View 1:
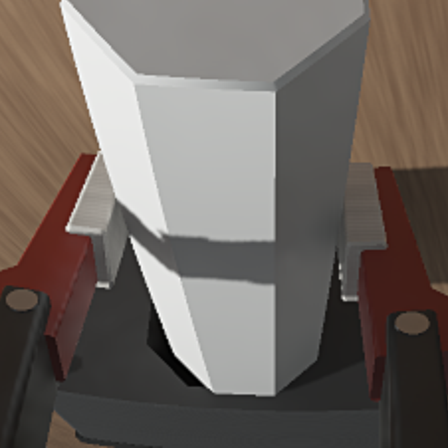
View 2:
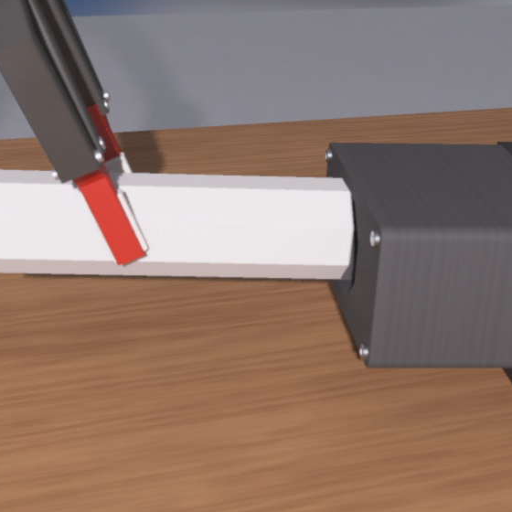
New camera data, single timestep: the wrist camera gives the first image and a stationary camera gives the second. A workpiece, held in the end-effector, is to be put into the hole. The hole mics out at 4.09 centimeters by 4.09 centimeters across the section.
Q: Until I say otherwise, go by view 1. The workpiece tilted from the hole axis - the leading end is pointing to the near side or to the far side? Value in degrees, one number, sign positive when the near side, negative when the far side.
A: -0.8
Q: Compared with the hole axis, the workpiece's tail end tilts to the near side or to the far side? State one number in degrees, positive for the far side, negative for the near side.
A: -0.8
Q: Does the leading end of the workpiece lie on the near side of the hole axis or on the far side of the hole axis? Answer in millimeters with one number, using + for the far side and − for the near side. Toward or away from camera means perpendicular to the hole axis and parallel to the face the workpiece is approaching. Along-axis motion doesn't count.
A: -4.3
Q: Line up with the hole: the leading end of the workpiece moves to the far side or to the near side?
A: Far side
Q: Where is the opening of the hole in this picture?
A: x=223, y=323
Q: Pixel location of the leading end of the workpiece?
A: x=246, y=334
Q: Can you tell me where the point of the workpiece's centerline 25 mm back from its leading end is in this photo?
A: x=243, y=306
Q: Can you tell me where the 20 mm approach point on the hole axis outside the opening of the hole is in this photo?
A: x=219, y=299
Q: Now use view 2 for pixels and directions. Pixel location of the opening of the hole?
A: x=346, y=242
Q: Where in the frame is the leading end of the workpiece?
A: x=342, y=228
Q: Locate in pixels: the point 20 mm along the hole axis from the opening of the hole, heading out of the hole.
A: x=296, y=242
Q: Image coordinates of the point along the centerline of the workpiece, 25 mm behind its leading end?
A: x=281, y=227
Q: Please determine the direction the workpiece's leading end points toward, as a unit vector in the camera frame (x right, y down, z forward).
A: [1.00, 0.02, 0.06]
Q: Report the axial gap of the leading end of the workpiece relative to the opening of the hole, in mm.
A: 0.4 mm
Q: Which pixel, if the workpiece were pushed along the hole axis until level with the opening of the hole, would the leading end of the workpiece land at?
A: x=343, y=228
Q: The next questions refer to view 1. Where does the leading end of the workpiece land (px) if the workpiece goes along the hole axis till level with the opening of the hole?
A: x=246, y=334
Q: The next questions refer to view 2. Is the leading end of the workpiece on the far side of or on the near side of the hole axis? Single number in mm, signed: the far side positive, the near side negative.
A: 4.5
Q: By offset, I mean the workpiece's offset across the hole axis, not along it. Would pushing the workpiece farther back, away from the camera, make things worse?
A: Yes
